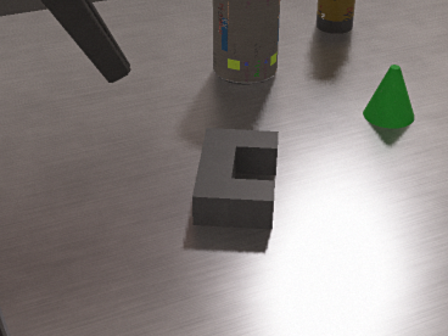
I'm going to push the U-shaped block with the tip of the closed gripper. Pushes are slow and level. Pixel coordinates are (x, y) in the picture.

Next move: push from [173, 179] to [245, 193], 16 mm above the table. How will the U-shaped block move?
It slides, and turns counterclockwise by about 35° (seen from above).
